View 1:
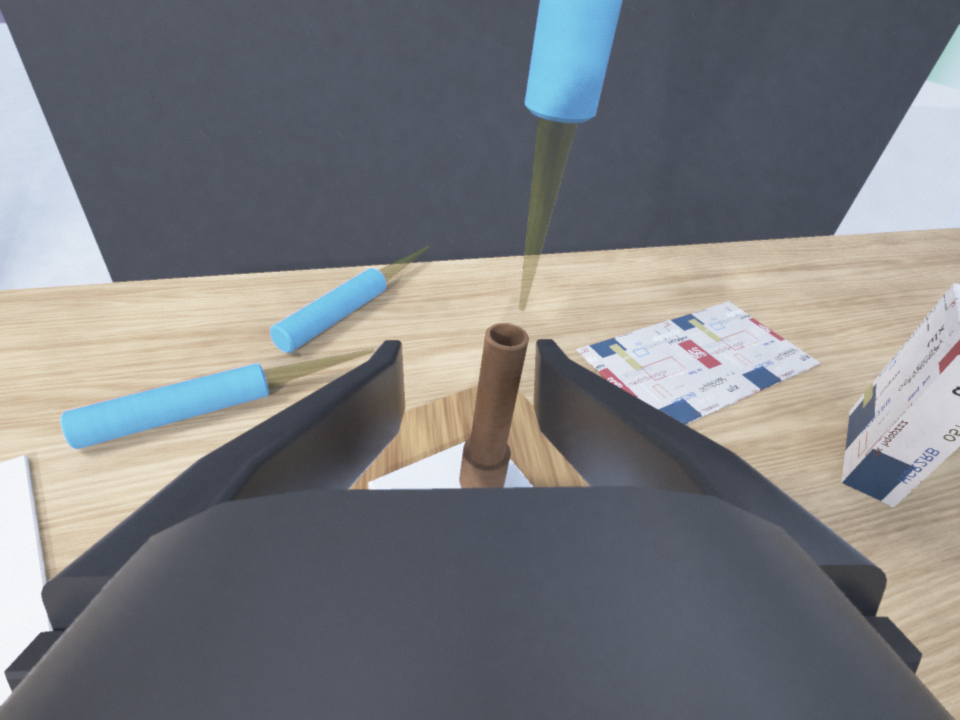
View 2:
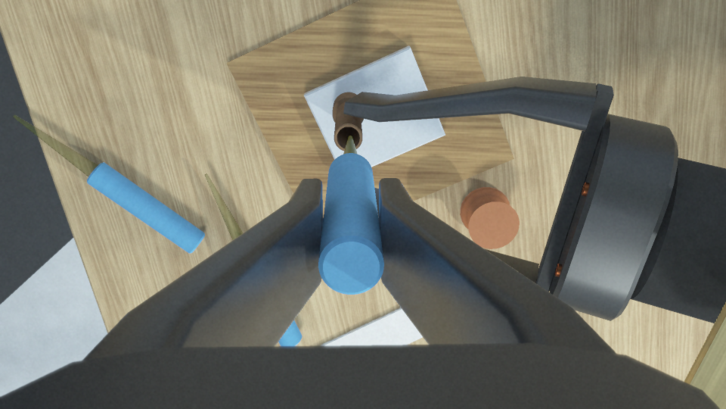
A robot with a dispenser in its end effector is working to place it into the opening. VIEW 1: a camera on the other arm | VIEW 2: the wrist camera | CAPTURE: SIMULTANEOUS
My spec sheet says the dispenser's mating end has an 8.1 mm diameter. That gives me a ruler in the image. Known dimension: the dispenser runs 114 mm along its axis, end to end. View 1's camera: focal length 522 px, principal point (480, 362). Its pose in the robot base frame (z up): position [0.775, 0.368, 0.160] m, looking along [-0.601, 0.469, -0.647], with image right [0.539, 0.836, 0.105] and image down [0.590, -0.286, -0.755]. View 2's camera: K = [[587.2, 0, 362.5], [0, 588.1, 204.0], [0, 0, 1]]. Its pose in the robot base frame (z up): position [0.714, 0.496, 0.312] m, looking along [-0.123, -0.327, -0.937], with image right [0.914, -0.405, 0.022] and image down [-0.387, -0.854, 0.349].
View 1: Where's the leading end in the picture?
(521, 309)

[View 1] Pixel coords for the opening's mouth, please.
(507, 335)

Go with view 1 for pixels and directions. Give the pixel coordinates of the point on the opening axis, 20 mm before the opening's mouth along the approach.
(518, 270)

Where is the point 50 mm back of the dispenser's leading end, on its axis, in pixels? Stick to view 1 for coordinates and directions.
(561, 99)

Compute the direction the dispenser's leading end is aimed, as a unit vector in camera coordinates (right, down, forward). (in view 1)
[-0.10, 0.76, 0.65]

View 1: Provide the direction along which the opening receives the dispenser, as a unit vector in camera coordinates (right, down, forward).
[-0.10, 0.76, 0.65]

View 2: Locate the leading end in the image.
(350, 137)

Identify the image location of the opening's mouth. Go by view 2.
(348, 138)

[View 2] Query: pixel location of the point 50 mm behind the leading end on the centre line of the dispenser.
(350, 176)

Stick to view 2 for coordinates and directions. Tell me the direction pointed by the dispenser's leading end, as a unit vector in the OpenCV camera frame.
[-0.02, -0.35, 0.94]

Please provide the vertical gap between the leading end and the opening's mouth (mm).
9.1 mm

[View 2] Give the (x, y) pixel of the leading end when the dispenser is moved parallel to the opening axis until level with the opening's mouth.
(350, 132)

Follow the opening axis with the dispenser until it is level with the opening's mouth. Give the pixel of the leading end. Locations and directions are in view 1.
(516, 336)

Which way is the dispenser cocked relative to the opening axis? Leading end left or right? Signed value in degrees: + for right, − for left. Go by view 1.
0

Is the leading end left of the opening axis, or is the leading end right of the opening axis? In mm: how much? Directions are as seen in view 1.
Right, 2.6 mm

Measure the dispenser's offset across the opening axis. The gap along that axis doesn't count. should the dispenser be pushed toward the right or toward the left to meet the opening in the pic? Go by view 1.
toward the left

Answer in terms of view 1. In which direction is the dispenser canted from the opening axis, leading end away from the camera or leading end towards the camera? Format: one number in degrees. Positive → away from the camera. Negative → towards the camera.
0

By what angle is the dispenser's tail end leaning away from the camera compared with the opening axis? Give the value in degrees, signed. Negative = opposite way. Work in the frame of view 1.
0
